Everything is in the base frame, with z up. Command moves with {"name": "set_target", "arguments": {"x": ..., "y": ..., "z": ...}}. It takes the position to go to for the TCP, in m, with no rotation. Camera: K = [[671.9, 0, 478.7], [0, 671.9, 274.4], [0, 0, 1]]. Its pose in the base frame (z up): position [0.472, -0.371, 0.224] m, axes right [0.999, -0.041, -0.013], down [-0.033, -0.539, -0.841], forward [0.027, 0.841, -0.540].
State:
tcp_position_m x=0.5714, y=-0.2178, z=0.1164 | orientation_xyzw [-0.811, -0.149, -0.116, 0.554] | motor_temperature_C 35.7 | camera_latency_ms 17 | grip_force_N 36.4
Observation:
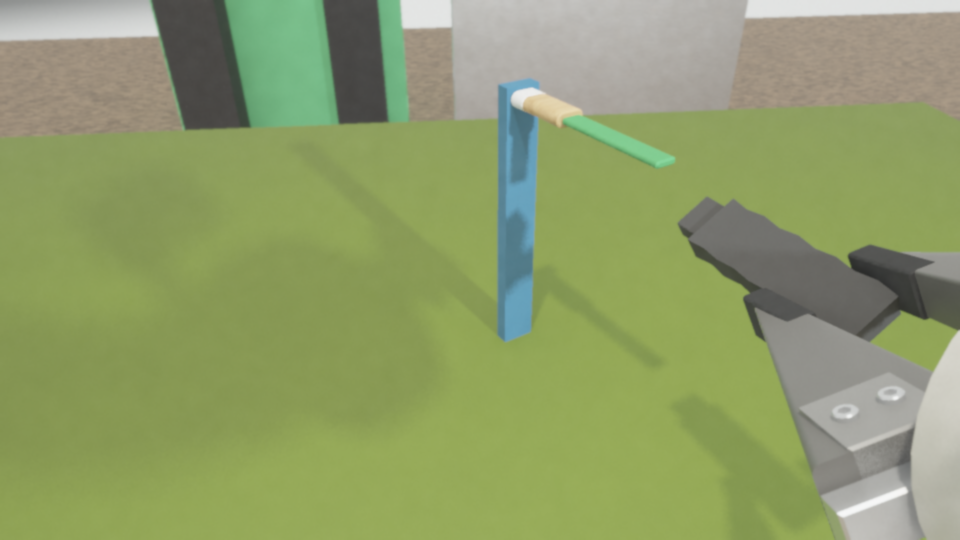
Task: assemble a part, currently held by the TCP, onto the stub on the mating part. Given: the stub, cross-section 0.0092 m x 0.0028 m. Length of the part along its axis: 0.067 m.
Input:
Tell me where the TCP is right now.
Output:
x=0.5714, y=-0.2178, z=0.1164
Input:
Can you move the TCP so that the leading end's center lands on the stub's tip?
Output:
{"name": "set_target", "arguments": {"x": 0.5655, "y": -0.2005, "z": 0.1275}}
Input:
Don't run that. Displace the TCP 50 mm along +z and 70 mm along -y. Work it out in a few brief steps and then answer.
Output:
Now at x=0.5714, y=-0.2178, z=0.1164
Move by x=0.0000, y=-0.0700, z=0.0500
x: 0.5714 + 0.0000 = 0.5714
y: -0.2178 - 0.0700 = -0.2878
z: 0.1164 + 0.0500 = 0.1664
Answer: {"name": "set_target", "arguments": {"x": 0.5714, "y": -0.2878, "z": 0.1664}}
